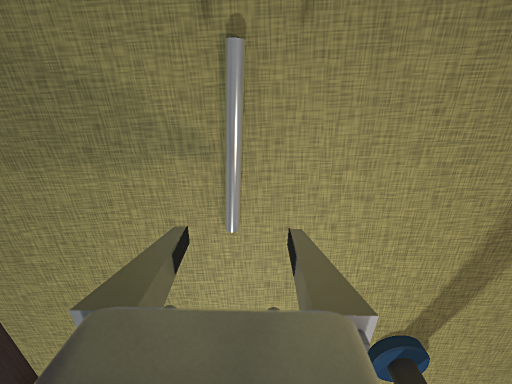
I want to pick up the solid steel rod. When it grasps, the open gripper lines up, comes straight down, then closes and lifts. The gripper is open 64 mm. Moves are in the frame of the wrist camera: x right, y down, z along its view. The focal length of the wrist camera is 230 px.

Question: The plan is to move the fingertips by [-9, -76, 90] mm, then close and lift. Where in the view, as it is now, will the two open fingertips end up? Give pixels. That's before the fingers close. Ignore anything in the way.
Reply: [205, 145] and [266, 146]

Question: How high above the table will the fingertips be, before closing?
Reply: 6 mm

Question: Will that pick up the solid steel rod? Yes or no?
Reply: Yes
